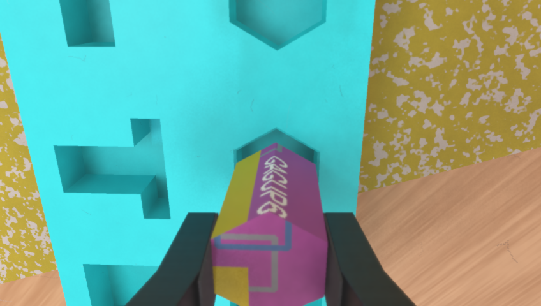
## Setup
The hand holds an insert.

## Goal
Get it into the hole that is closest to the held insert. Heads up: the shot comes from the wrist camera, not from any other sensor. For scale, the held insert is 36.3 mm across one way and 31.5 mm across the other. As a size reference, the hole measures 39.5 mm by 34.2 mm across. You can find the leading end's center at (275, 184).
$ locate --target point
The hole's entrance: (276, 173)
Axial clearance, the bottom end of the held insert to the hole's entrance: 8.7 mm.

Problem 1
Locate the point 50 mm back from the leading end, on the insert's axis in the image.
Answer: (269, 260)

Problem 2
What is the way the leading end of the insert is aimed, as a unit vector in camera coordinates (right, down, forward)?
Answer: [0.05, -0.36, 0.93]

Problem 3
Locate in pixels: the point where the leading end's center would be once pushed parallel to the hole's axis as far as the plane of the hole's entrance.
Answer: (276, 175)

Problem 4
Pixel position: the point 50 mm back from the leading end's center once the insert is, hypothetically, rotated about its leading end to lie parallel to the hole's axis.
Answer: (269, 260)

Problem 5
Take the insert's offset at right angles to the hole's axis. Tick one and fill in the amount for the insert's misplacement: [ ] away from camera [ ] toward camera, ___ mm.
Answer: Away from camera, 0.8 mm

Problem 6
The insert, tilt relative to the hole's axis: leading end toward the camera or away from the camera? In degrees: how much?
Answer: 0 deg
